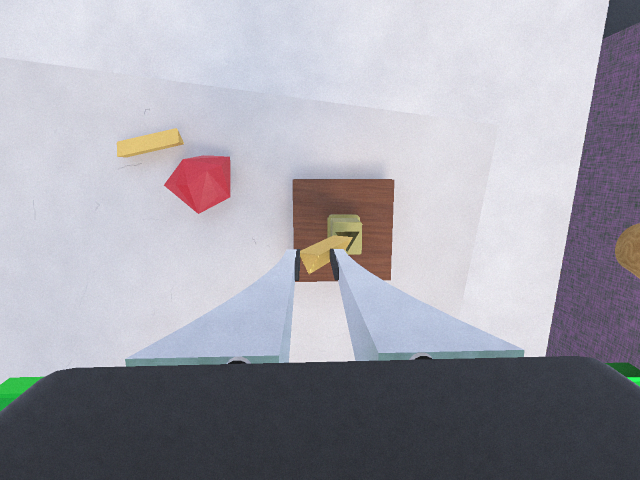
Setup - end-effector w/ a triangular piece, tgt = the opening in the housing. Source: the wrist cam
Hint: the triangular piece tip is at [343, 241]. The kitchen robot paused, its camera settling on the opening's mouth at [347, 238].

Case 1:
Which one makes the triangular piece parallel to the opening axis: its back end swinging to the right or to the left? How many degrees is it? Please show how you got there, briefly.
Tip at [343, 241]
30 mm back along its center line: [322, 253]
If it were straight, that would be at [349, 252]
The difference has a component of 26.2 px to the left
At about 1.79 px/mm, that's 26.2 / 1.79 = 14.6 mm
Its back end leans asin(14.6 / 30) = 29° that way, so its tip points to the right
Answer: 29 degrees right
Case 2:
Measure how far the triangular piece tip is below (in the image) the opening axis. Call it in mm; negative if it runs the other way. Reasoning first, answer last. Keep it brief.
Tip at [343, 241], opening at [347, 238]
Gap along the axis ≈ 10.0 mm
Pushed straight in, it lands at [341, 239]
Its miss has a component of 0.3 px toward the bottom of the picture
Scale that way ≈ 1.48 px/mm
Offset = 0.3 / 1.48 = 0.2 mm
Answer: 0.2
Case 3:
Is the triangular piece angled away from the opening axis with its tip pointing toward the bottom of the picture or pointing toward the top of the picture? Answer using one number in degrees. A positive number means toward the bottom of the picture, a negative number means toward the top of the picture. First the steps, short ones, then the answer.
Tip at [343, 241]
30 mm back along its center line: [322, 253]
If it were straight, that would be at [349, 252]
The difference has a component of 1.9 px toward the bottom of the picture
At about 1.75 px/mm, that's 1.9 / 1.75 = 1.1 mm
Its back end leans asin(1.1 / 30) = 2° that way, so its tip points toward the top of the picture
Answer: -2
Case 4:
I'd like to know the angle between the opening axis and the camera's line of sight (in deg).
13
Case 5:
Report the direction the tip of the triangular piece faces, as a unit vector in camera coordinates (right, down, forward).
[0.45, -0.21, 0.87]
